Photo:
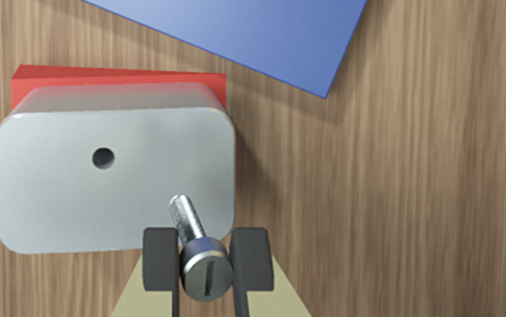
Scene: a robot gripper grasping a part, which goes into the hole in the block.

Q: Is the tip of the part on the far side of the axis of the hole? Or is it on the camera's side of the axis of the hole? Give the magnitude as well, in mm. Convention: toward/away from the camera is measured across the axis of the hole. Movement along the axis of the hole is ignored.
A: far side, 6.2 mm
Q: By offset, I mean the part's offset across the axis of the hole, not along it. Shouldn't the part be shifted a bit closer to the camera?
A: Yes
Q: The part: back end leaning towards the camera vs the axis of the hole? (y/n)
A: no
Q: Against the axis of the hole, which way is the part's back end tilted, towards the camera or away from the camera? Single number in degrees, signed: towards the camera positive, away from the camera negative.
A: -3
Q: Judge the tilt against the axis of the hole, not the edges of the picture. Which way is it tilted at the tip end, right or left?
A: left
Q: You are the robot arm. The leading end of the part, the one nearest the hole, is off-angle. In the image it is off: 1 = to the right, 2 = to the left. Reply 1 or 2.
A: 2
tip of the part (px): [180, 204]
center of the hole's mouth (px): [103, 158]
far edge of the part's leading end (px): [179, 214]
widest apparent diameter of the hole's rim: 23 px
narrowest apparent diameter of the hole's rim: 22 px
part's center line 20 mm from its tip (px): [205, 267]
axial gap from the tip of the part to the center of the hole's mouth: 10.7 mm
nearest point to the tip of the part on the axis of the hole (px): [99, 178]
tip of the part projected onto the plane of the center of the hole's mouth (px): [176, 181]
